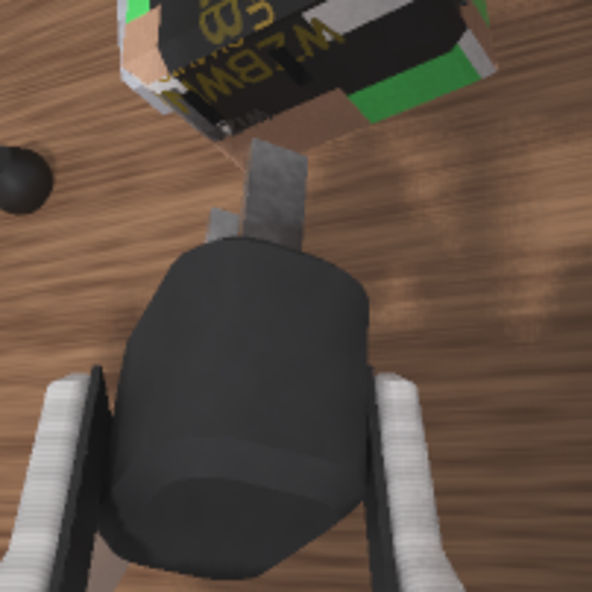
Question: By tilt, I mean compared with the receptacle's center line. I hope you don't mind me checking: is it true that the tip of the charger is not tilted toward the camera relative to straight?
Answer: Yes
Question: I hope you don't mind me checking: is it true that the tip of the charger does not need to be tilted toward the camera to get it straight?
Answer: No
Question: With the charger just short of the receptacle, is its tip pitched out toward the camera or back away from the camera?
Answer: Back away from the camera
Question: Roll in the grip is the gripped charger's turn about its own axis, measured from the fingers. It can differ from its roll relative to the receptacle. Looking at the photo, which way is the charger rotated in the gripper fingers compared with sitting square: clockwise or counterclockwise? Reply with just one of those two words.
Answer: clockwise
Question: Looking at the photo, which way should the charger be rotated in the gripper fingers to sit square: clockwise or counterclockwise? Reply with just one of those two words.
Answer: counterclockwise
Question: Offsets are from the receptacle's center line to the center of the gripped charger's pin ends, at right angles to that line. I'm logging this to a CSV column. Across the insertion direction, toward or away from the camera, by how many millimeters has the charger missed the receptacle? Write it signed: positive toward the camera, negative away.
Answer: -1.9
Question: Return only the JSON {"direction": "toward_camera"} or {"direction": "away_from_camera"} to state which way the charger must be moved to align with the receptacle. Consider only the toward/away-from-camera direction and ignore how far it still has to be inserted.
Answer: {"direction": "toward_camera"}
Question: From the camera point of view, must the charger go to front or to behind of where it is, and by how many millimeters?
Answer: To front, 1.9 mm
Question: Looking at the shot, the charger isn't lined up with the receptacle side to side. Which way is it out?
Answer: Right
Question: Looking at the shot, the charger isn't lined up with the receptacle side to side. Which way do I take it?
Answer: Left
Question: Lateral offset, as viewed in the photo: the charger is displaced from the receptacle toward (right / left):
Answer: Right
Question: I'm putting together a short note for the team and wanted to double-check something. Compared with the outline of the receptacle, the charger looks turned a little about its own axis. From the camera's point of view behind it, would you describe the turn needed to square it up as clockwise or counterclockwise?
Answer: Clockwise
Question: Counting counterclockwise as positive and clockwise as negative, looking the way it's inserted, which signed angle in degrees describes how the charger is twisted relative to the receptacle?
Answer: 33.4°
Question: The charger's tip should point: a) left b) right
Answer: a
